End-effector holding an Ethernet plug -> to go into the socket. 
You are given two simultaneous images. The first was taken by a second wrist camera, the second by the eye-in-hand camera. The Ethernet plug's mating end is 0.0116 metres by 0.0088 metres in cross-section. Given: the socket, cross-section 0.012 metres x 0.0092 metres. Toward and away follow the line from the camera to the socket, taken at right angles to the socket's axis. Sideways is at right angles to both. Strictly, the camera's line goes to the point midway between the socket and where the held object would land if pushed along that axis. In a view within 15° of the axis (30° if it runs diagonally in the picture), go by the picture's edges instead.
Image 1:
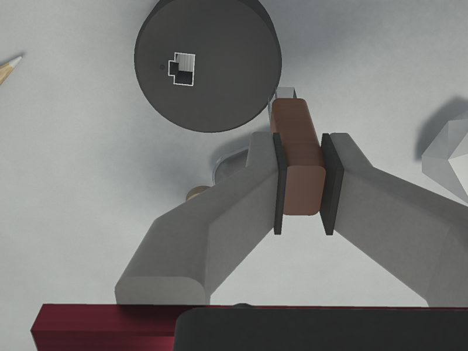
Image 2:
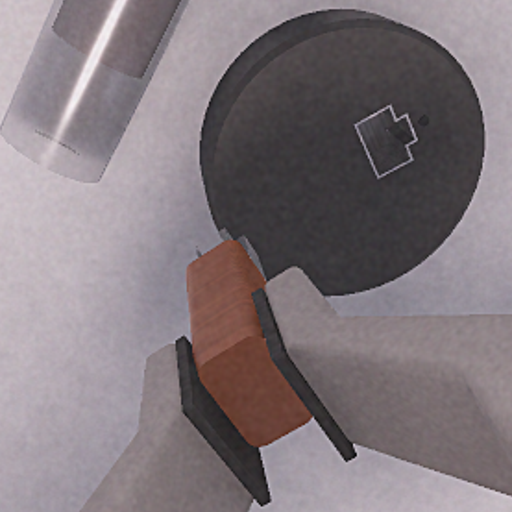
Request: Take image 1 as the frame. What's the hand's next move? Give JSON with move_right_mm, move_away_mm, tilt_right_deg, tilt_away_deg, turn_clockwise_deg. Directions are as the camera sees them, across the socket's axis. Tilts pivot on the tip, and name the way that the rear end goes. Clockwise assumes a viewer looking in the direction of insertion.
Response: {"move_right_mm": -37.4, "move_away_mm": -4.9, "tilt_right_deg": 0, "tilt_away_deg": -2, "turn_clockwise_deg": 5}
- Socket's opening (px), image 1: [184, 69]
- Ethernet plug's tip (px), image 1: [283, 101]
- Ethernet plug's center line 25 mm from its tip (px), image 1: [290, 136]
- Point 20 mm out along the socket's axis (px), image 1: [178, 88]
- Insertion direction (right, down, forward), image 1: [0.00, -0.55, 0.84]
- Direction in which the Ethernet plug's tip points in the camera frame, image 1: [0.01, -0.58, 0.82]
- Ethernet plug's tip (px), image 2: [226, 260]
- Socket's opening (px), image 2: [384, 142]
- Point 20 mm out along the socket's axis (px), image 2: [412, 168]
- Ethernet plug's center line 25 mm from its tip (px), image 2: [238, 310]
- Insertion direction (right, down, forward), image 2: [0.01, -0.50, 0.86]
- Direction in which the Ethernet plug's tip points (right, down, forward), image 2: [0.03, -0.48, 0.88]
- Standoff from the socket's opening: 19.5 mm
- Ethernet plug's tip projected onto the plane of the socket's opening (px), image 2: [218, 227]
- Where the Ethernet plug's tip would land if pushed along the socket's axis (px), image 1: [278, 82]
